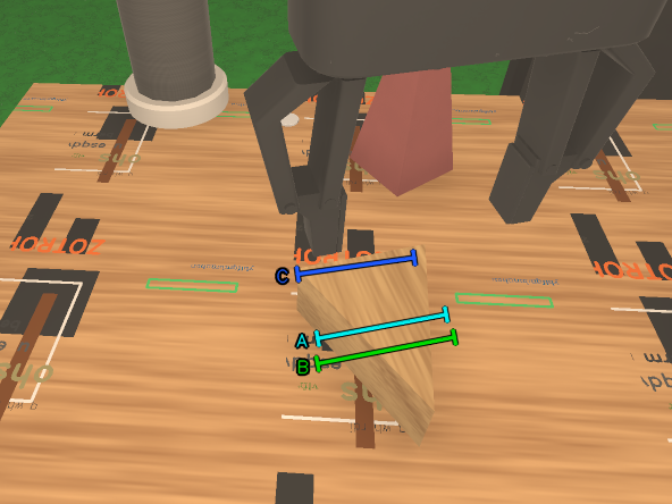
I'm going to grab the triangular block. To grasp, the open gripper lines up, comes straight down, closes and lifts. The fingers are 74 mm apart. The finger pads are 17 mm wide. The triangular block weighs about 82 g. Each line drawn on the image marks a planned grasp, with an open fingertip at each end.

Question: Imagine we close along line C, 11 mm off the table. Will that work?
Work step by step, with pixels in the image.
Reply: Open fingertips: [297, 274] and [414, 257]
Way in: clear.
Between the pads: nothing. They close 5 mm to the side of it.
Answer: No.
